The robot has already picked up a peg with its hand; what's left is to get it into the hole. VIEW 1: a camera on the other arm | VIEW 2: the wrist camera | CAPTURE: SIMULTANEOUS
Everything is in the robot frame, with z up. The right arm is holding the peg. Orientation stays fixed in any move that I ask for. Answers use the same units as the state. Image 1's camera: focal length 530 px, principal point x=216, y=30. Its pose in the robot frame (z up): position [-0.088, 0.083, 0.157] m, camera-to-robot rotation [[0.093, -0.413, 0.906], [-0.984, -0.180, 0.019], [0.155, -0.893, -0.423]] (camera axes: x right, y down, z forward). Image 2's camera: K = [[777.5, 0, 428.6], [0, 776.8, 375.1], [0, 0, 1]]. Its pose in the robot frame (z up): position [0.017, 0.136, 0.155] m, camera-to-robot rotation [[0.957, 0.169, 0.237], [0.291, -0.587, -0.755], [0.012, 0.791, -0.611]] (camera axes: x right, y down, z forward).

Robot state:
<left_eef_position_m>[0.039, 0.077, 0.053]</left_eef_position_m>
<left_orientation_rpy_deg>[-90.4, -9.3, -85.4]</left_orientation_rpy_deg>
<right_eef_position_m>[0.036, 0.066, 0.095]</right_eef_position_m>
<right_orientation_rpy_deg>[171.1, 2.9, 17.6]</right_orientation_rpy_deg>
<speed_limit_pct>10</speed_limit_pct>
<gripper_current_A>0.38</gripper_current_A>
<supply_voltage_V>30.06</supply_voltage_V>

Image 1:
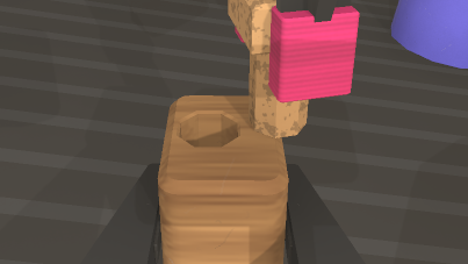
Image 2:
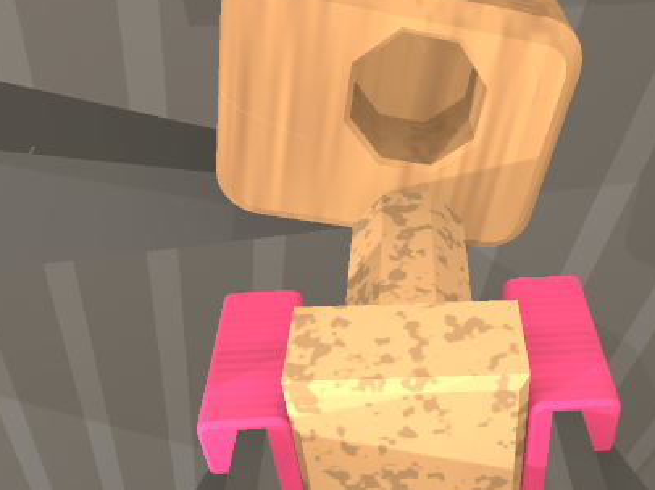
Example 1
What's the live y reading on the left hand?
0.077 m

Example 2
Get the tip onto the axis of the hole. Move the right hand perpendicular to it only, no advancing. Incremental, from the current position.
[-0.004, 0.018, -0.003]

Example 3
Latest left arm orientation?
[-90.4, -9.3, -85.4]
